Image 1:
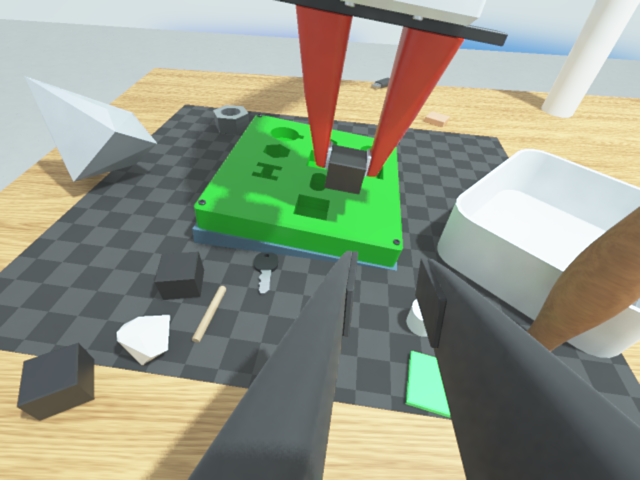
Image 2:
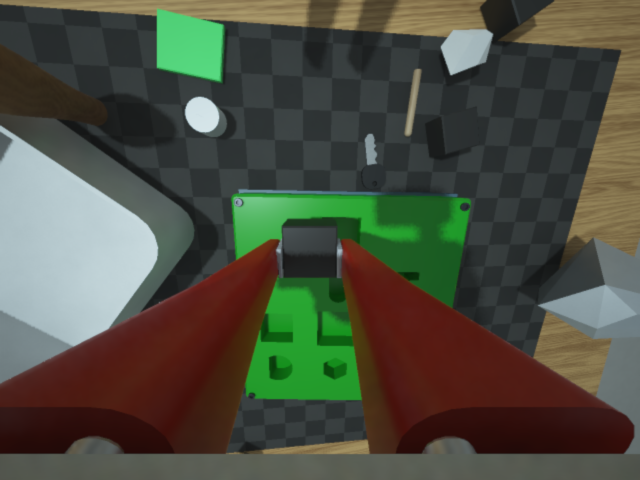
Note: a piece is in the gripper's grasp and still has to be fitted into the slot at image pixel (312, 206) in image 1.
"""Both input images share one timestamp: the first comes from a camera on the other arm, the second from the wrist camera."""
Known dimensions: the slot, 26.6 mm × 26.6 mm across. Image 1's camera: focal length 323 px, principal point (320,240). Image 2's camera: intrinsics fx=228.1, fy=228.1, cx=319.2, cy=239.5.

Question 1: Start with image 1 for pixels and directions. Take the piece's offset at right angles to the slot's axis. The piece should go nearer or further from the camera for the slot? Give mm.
Further, 4.6 mm.
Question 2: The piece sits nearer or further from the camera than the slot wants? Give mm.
Nearer, 4.6 mm.
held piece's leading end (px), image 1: (342,182)
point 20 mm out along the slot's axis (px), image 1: (315,186)
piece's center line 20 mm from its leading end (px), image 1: (348,158)
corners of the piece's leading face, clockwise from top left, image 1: (328,170), (359,176), (358,194), (325,188)
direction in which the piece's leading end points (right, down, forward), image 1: [-0.15, 0.70, 0.70]
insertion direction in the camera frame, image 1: [-0.15, 0.70, 0.70]
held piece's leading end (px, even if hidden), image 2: (311,241)
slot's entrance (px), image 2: (340,236)
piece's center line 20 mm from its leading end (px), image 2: (309,252)
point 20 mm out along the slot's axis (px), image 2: (343,243)
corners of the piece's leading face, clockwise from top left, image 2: (289,219), (333,219), (332,261), (290,261)
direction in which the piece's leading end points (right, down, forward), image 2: [0.00, -0.25, 0.97]
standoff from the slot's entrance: 0.0322 m
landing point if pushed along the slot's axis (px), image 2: (313,229)
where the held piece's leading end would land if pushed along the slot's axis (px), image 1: (334,215)
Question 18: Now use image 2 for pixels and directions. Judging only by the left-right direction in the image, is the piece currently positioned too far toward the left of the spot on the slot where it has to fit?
Yes
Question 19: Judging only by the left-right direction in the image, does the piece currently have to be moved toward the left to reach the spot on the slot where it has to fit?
No
